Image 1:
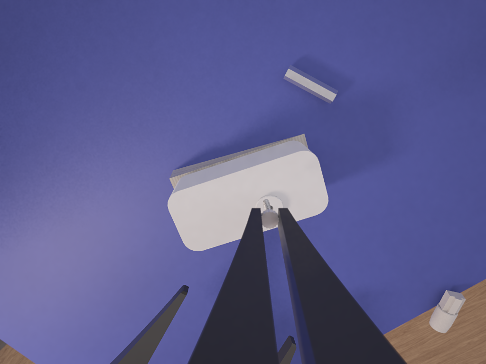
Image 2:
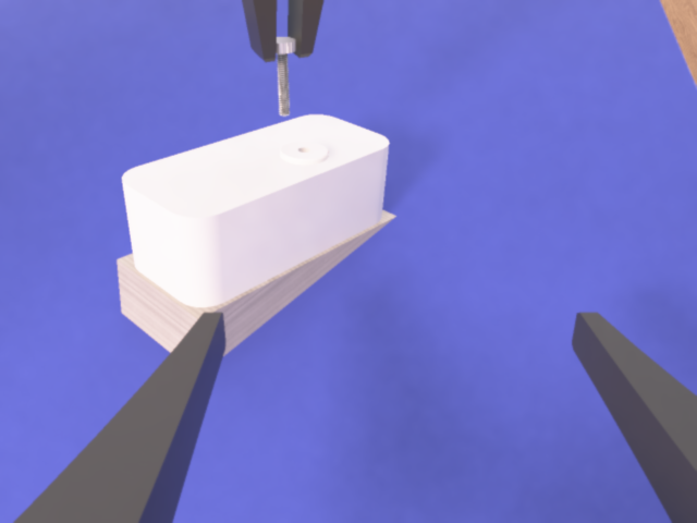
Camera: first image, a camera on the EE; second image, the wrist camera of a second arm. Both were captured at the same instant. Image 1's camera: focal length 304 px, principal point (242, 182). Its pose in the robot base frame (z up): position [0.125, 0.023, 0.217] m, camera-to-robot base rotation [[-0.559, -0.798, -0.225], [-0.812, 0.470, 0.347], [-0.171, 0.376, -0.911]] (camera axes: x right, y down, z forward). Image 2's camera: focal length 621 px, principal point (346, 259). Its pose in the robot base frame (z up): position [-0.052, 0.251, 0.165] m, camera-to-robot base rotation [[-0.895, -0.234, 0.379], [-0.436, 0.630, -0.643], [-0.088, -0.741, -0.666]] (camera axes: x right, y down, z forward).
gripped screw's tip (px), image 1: (266, 201)
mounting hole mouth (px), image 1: (269, 208)
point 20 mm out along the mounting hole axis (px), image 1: (273, 222)
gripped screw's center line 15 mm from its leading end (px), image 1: (268, 211)
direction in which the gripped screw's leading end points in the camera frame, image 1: [0.00, -0.29, 0.96]
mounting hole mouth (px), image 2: (304, 150)
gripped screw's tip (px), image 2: (284, 114)
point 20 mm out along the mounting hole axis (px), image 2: (305, 96)
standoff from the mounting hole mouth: 1.1 cm
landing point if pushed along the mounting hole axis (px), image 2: (284, 142)
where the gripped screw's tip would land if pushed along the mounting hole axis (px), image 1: (264, 195)
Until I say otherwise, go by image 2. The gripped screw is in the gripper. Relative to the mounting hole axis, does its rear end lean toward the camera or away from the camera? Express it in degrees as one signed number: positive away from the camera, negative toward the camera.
0
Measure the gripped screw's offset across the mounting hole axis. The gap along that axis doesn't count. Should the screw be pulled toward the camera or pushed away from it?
pulled
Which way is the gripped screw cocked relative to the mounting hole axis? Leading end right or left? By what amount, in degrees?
3 degrees right
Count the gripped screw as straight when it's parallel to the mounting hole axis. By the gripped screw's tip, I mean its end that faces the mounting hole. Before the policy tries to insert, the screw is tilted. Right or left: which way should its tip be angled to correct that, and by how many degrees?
Left, 3 degrees
